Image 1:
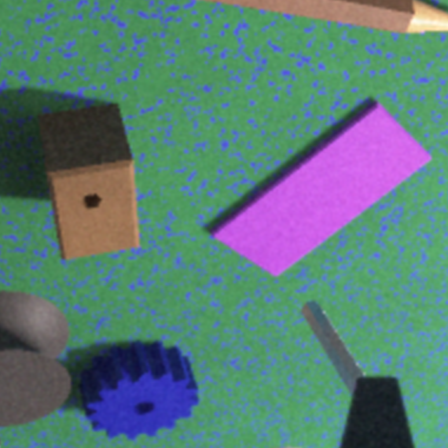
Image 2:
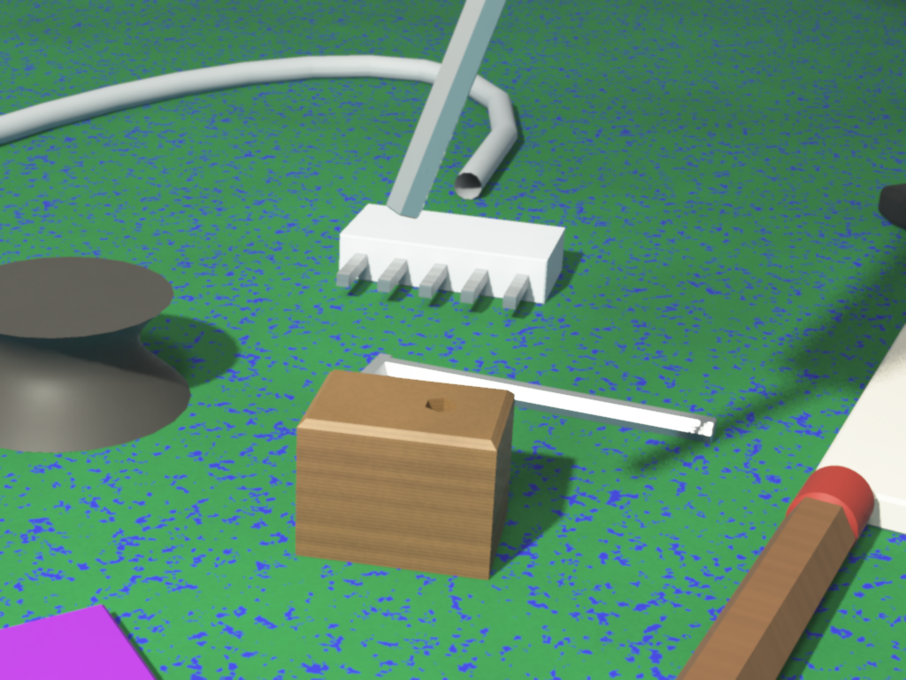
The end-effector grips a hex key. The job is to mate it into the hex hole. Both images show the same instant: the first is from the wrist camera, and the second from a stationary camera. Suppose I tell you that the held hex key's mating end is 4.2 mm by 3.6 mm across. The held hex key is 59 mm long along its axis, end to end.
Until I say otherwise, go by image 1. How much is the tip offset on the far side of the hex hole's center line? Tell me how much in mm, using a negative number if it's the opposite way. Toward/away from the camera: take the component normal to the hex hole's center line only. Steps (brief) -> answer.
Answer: Image 1: tip at (310, 308), hex hole at (91, 201)
Image 2: tip at (403, 210), hex hole at (441, 404)
Let g be the gap along the axis, d the offset away from image 1's camera, and s the offset to the right in image 1
s ≈ 35.3 mm
In image 1 it looks 28.9 mm out along the axis: 0.7 g + 0.71 d - 0.09 s = 28.9
In image 2 it looks -5.1 mm across the axis (right is positive): -1.0 d + 0.05 s = -5.1
Solving: g = 38.9 mm, d = 6.9 mm
Answer: 6.9
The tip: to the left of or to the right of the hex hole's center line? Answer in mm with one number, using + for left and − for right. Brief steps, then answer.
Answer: Tip at (310, 308), hex hole at (91, 201)
Gap along the axis ≈ 39.1 mm
Pushed straight in, it lands at (252, 173)
Its miss has a component of 162.9 px right
Scale that way ≈ 4.62 px/mm
Offset = 162.9 / 4.62 = 35.3 mm
Answer: -35.3
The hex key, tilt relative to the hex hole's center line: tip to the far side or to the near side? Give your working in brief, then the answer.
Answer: If it were straight, the hex key would be seen about 55° from end-on
It's seen about 37° from end-on
Its back end leans 55 - 37 = 18° to the near side, so its tip points to the far side
Answer: far side
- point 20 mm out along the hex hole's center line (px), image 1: (107, 271)
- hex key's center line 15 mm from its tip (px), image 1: (337, 351)
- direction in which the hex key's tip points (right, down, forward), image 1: [-0.38, -0.34, 0.86]
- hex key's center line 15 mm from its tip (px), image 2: (454, 81)
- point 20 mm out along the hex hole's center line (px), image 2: (448, 266)
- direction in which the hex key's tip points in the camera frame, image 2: [-0.36, 0.84, 0.40]
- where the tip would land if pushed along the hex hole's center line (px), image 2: (390, 534)
